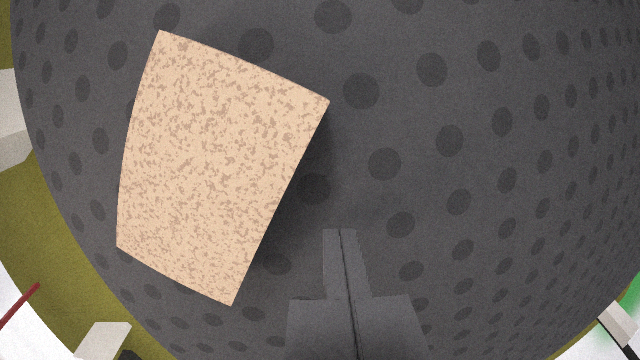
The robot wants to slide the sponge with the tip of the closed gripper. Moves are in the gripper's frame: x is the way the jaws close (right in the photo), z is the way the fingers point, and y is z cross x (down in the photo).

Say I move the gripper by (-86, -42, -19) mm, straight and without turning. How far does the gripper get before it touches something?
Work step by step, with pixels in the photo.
Path of the gripper's tip: (338, 238) to (129, 167)
Height above the table: 12 mm to 31 mm
After 25 mm, a finger hits the sponge at (266, 228).
Answer: About 25 mm
